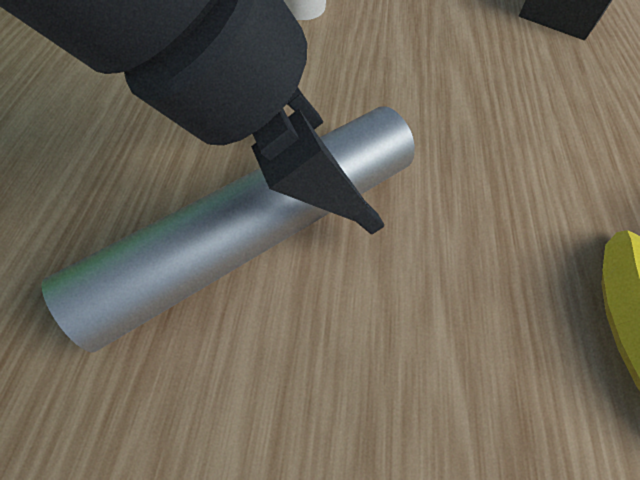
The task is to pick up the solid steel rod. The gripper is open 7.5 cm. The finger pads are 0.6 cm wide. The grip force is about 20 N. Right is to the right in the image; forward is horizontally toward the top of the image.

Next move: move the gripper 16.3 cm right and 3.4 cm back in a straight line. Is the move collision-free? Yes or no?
No
